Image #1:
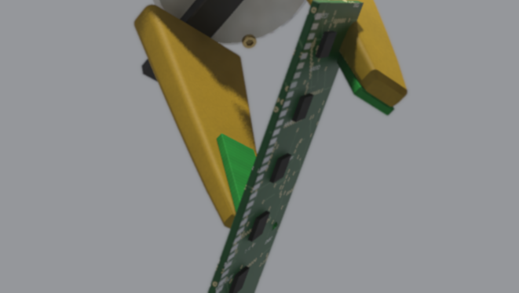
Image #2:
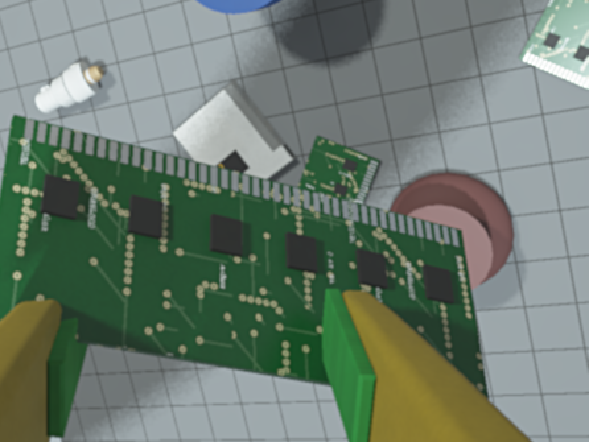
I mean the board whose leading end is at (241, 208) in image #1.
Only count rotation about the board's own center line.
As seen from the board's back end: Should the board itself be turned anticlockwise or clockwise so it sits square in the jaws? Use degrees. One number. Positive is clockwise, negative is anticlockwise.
-22.9
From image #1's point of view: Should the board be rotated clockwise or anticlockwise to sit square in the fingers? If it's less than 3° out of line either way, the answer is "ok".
clockwise
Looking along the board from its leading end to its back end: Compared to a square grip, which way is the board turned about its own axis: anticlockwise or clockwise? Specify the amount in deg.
anticlockwise, 22.9°
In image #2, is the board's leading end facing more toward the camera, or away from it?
away
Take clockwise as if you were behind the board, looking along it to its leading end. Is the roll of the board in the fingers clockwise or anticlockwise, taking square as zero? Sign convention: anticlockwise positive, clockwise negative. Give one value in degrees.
-22.9
